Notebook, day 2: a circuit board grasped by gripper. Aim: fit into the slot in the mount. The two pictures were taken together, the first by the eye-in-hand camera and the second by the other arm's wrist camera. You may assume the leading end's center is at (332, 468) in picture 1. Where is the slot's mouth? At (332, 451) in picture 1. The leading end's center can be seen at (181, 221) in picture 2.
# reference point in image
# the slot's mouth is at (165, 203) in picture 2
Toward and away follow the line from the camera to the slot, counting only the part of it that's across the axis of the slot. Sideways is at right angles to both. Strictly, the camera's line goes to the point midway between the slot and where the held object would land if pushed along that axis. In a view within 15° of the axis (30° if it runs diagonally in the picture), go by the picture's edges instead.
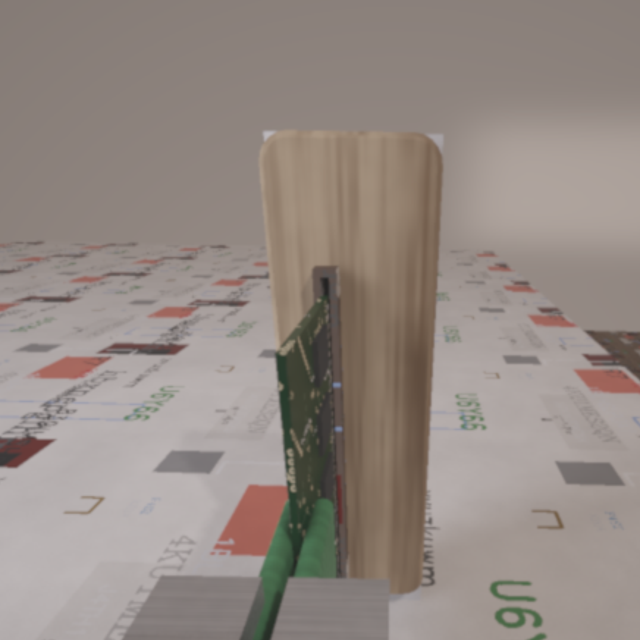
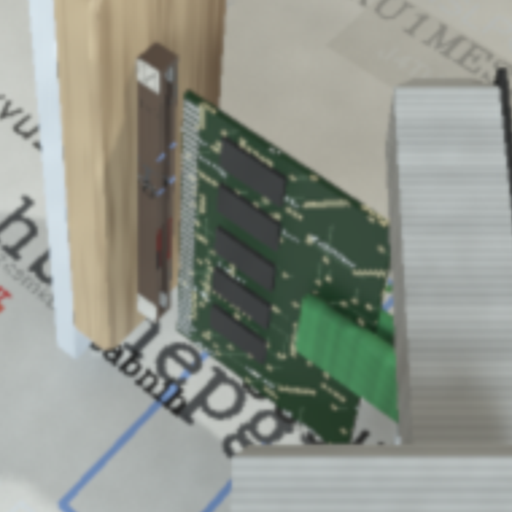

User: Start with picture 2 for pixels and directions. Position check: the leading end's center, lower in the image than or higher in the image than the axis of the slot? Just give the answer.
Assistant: Lower

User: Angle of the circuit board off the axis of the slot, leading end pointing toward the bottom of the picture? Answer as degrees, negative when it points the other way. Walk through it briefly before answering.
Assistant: Leading end at (181, 221)
20 mm back along its center line: (259, 276)
If it were straight, that would be at (259, 276)
The difference has a component of 0.3 px toward the bottom of the picture
At about 5.16 px/mm, that's 0.3 / 5.16 = 0.1 mm
Its rear end leans asin(0.1 / 20) = 0° that way
=> 0

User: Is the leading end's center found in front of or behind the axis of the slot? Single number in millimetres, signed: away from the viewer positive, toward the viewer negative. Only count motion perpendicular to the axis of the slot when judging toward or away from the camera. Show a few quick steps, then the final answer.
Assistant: Picture 2: leading end at (181, 221), slot at (165, 203)
Picture 1: leading end at (332, 468), slot at (332, 451)
Let g be the gap along the axis, d the offset away from picture 2's camera, and s the offset downward in picture 2
s ≈ 1.1 mm
In picture 2 it looks 4.7 mm out along the axis: 0.93 g + 0.37 d = 4.7
In picture 1 it looks 1.1 mm across the axis (right is positive): 0.69 d - 0.72 s = 1.1
Solving: g = 4.0 mm, d = 2.7 mm
=> 2.7
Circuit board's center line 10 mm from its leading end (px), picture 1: (327, 488)
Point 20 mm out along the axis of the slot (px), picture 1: (322, 489)
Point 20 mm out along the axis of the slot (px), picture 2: (243, 258)
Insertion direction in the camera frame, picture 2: [-0.79, -0.47, 0.39]
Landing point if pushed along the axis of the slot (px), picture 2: (166, 211)
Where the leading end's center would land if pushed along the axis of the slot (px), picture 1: (333, 461)

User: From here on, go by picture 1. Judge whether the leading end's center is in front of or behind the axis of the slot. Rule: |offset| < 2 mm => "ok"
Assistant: Behind
